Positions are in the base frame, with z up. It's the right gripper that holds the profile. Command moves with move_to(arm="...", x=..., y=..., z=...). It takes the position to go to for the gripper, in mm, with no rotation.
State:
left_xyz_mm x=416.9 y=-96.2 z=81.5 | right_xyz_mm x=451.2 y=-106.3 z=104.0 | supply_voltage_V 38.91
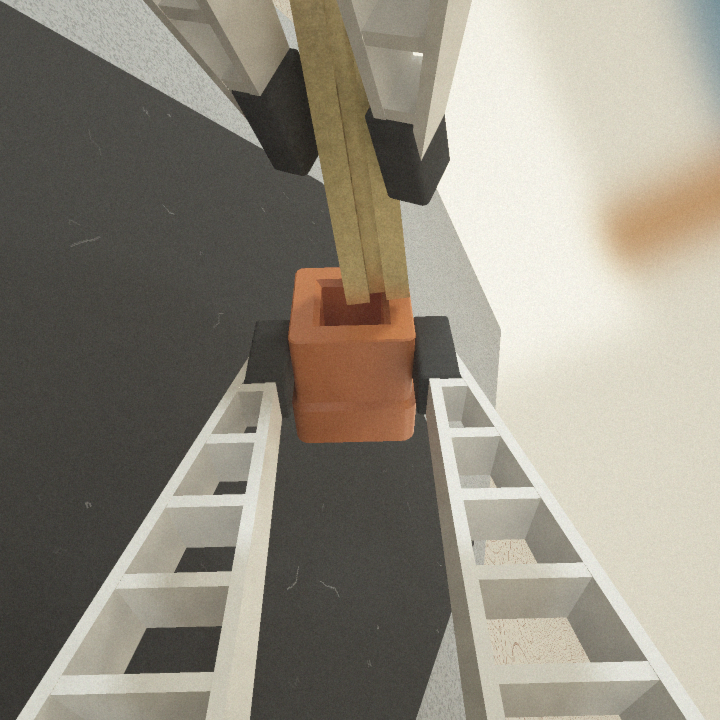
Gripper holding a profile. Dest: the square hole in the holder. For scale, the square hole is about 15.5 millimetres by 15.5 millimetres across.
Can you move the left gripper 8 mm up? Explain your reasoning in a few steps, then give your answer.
Now at x=416.9 y=-96.2 z=81.5
Move by x=0.0 y=0.0 z=8.0
x: 416.9 + 0.0 = 416.9
y: -96.2 + 0.0 = -96.2
z: 81.5 + 8.0 = 89.5
=> move_to(arm="left", x=416.9, y=-96.2, z=89.5)
